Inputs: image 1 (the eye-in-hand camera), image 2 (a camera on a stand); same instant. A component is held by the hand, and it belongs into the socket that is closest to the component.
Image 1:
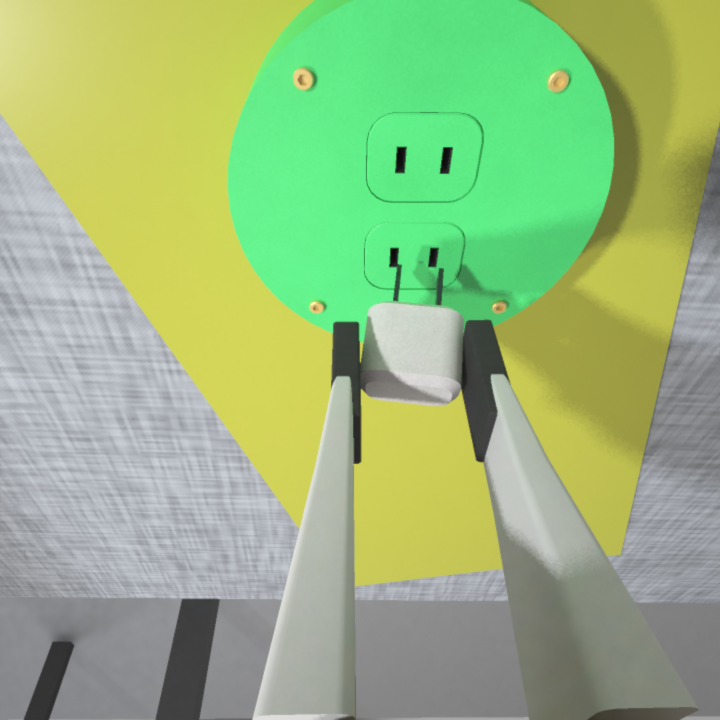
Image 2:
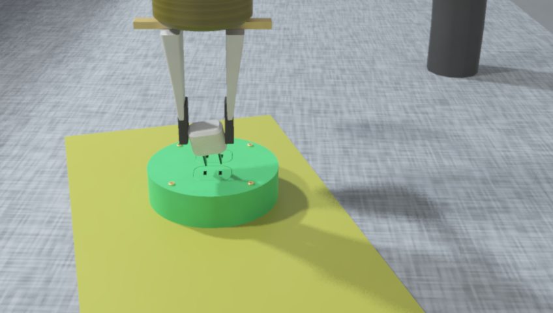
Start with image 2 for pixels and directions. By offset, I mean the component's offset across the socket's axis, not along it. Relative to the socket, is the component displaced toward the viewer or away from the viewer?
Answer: Away from the viewer
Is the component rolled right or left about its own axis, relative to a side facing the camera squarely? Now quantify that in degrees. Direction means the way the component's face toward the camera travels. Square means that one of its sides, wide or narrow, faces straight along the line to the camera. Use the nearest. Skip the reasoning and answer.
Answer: 10 degrees left
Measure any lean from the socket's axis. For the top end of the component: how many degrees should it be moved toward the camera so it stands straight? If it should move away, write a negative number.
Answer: -18°
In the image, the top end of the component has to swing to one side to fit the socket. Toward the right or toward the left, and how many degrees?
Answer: Toward the right, 9°
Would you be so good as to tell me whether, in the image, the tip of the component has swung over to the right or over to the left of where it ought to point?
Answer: It has swung 9° over to the right.
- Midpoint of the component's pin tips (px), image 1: [419, 271]
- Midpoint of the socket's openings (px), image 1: [413, 257]
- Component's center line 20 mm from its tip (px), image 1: [414, 327]
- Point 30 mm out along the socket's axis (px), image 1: [423, 317]
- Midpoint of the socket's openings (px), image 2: [212, 173]
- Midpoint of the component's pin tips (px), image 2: [213, 163]
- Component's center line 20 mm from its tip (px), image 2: [209, 145]
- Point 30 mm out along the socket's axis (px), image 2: [211, 140]
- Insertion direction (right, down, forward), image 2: [-0.02, 0.90, 0.44]
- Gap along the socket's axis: 8.9 mm
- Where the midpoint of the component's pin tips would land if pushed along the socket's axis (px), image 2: [213, 172]
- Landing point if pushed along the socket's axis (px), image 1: [417, 255]
